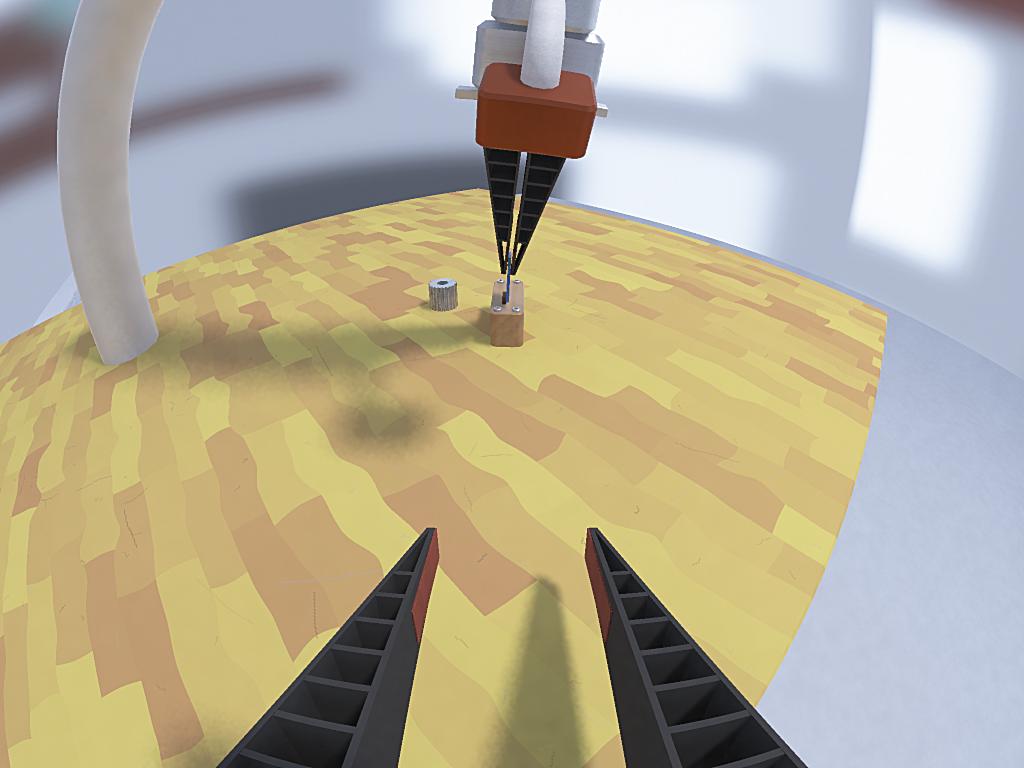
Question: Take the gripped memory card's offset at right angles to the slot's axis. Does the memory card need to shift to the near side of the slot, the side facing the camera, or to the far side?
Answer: far
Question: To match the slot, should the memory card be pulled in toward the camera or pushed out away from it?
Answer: Pushed out
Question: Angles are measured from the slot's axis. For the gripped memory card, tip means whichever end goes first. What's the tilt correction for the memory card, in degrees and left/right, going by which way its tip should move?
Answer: 2° right
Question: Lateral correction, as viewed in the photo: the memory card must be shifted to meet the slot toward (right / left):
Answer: Left
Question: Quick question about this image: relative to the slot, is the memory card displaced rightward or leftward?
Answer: It's displaced rightward.
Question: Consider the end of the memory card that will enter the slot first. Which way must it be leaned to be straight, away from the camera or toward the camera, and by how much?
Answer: Away from the camera, 6°
